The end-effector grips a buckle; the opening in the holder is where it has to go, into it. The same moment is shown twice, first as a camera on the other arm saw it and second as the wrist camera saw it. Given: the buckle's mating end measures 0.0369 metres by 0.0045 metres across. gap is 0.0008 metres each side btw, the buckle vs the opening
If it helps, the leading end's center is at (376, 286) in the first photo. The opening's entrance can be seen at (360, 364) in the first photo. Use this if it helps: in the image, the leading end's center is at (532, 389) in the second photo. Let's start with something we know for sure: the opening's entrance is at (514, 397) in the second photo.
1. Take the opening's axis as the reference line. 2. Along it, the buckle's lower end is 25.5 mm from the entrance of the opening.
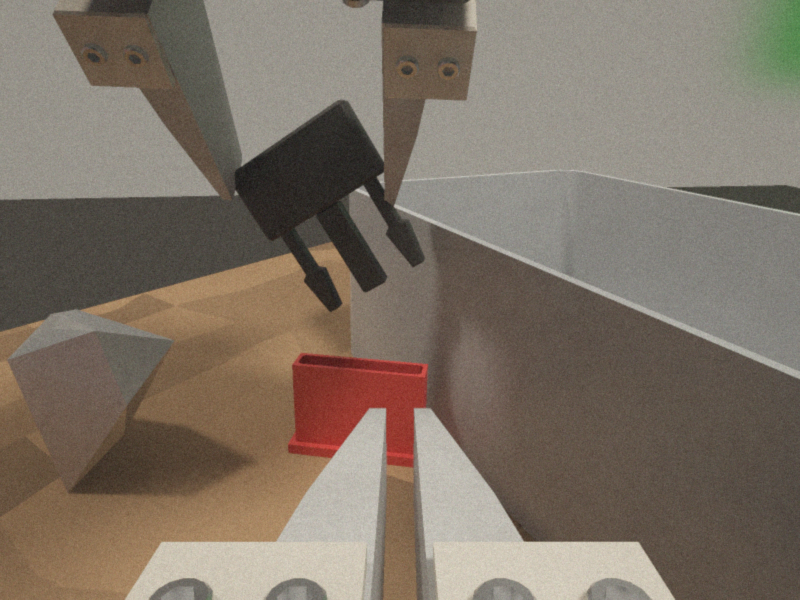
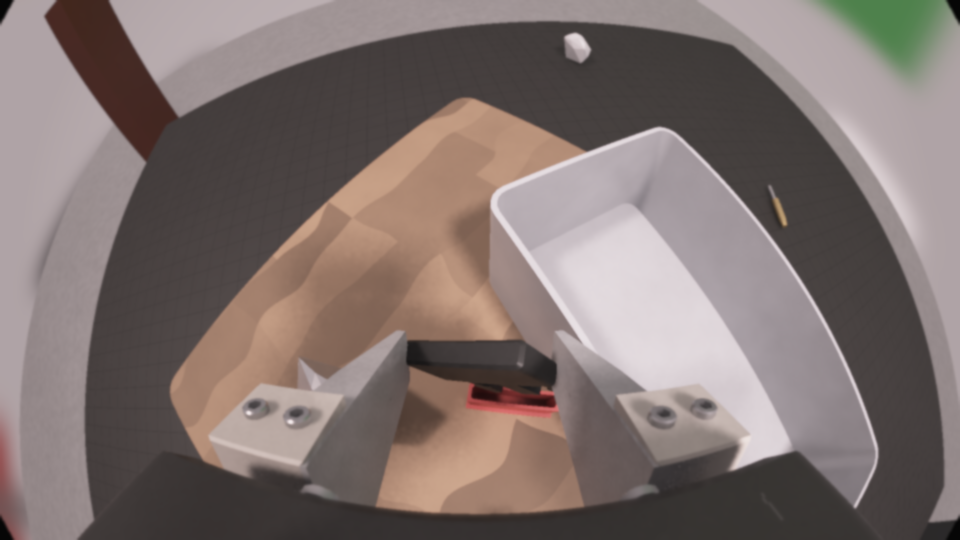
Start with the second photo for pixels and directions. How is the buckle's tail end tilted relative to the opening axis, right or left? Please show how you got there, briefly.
Leading end at (532, 389)
30 mm back along its center line: (490, 370)
If it were straight, that would be at (546, 377)
The difference has a component of 54.3 px left
At about 3.39 px/mm, that's 54.3 / 3.39 = 16.0 mm
Its tail end leans asin(16.0 / 30) = 32° that way, so its leading end points right
Final answer: Left

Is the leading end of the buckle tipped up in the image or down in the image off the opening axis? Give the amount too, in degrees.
6° down

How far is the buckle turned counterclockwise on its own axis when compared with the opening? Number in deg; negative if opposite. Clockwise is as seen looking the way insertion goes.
-2

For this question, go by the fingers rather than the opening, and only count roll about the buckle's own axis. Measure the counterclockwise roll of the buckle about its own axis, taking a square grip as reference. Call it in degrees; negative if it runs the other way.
-12

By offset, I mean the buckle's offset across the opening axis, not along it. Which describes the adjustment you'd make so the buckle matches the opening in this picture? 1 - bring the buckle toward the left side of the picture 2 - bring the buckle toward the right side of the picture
1

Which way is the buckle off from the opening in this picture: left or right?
right
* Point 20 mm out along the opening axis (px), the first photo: (360, 304)
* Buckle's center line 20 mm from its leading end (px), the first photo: (340, 227)
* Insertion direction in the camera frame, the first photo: [-0.02, 0.93, 0.36]
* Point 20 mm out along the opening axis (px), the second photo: (518, 393)
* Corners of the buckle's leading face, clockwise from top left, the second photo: (496, 381), (575, 384), (574, 396), (494, 392)
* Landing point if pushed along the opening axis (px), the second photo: (525, 395)
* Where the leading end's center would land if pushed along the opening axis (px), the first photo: (376, 363)

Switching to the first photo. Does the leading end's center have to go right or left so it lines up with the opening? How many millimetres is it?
4.8 mm left

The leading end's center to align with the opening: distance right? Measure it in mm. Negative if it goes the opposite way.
-4.8
